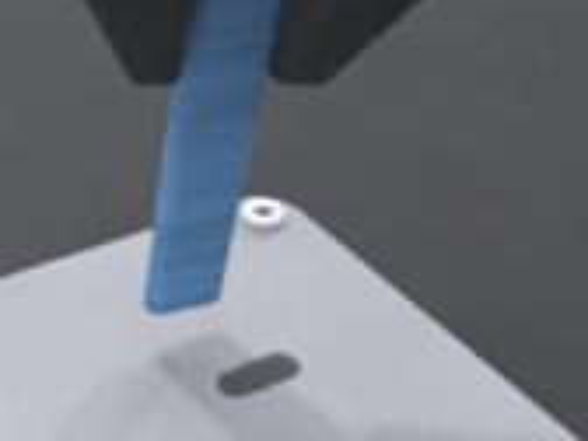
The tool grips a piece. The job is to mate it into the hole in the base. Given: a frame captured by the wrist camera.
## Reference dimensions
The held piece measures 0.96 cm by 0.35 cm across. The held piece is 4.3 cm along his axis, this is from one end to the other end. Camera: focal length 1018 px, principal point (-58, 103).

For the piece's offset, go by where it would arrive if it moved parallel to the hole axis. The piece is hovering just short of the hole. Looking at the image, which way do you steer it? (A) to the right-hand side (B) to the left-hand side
A

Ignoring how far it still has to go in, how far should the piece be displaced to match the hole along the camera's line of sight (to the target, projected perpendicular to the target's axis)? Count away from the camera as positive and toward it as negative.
-5.3 mm

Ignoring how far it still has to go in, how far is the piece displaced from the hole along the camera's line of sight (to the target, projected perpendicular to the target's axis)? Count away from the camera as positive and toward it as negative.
+5.3 mm

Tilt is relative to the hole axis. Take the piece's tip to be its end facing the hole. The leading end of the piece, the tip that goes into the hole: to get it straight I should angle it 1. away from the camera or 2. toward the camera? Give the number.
2

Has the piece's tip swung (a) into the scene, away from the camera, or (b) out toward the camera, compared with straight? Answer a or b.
a

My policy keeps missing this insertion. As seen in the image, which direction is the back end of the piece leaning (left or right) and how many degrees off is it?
Right, 8 degrees

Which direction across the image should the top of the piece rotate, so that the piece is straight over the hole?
Left

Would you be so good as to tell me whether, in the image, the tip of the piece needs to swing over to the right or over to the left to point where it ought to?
It needs to swing 8° over to the right.
